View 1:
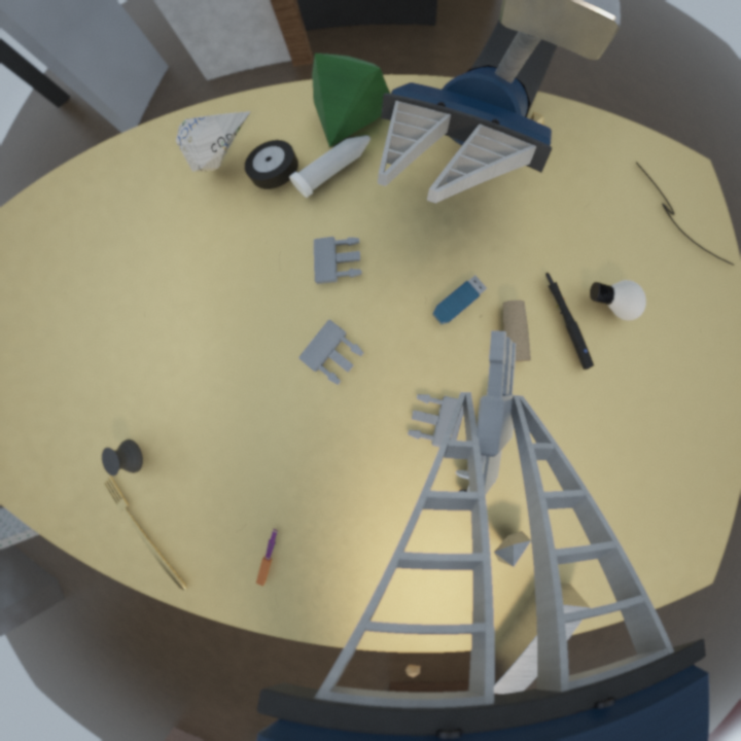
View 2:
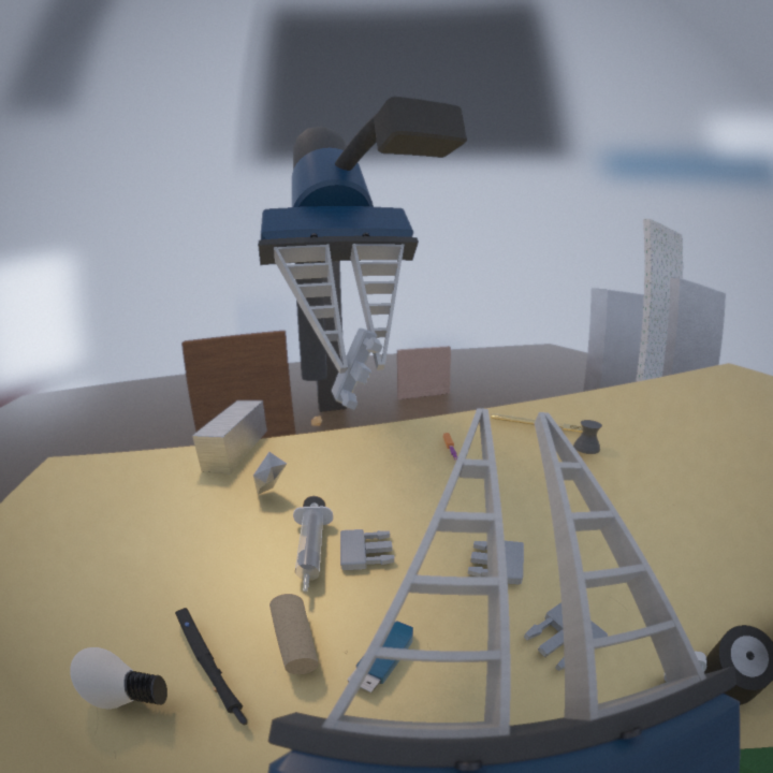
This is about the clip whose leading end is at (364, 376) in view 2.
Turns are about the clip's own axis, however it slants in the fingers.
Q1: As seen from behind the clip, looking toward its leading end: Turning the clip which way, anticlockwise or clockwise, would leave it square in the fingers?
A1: Clockwise
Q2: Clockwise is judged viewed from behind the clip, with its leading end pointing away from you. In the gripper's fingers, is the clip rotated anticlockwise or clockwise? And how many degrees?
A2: Anticlockwise, 27 deg
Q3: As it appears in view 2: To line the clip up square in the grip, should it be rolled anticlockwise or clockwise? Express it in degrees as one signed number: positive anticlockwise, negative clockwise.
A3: 27
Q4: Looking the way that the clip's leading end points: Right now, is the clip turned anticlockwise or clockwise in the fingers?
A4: Anticlockwise
